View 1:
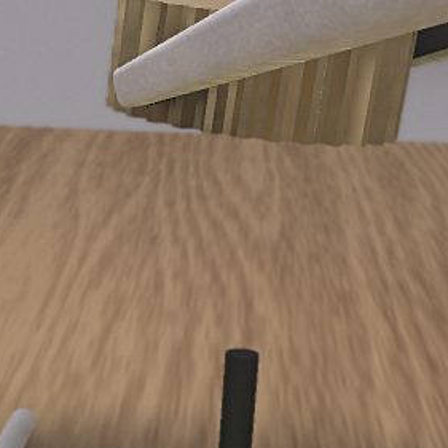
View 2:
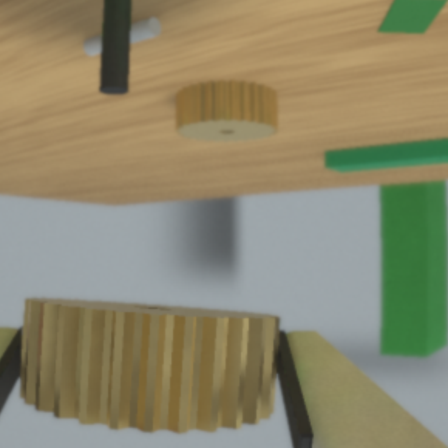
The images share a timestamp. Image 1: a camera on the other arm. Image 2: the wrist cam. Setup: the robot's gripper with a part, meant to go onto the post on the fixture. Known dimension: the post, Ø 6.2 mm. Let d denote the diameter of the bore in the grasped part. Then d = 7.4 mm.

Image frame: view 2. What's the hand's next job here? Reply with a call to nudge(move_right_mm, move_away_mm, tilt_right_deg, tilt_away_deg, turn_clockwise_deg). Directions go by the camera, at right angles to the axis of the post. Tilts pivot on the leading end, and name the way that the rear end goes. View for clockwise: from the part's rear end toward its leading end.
nudge(-8.2, 5.5, 4, 3, 0)
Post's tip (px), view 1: (242, 353)
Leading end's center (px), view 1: (249, 120)
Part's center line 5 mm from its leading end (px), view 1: (254, 90)
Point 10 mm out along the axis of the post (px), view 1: (246, 300)
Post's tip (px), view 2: (113, 91)
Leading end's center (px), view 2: (152, 308)
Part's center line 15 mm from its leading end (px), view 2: (147, 384)
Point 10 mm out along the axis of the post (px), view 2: (112, 138)
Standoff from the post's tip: 44.1 mm
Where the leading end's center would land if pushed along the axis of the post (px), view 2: (154, 84)
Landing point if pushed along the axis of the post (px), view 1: (231, 368)

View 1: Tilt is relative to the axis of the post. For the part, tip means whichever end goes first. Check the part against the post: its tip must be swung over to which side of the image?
Right

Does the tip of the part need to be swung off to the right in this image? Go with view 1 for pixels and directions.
Yes.
